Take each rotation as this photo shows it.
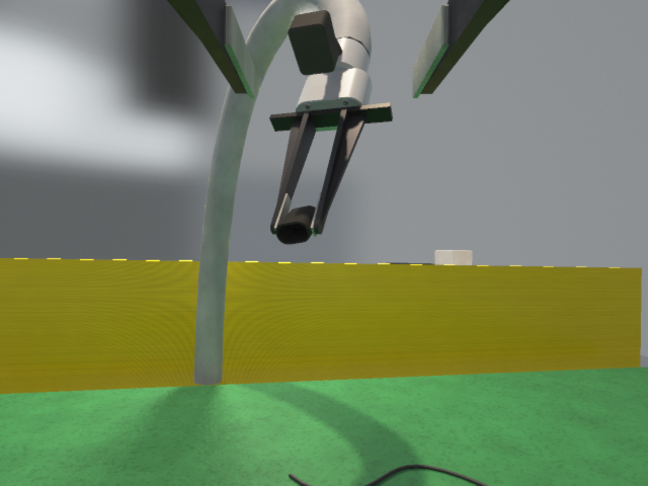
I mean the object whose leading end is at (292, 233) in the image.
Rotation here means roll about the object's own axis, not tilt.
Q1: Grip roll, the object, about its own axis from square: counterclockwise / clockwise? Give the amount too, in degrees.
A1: 10 deg counterclockwise
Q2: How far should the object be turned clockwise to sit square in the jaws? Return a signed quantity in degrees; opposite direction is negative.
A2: 10
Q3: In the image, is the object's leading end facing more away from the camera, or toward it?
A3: toward
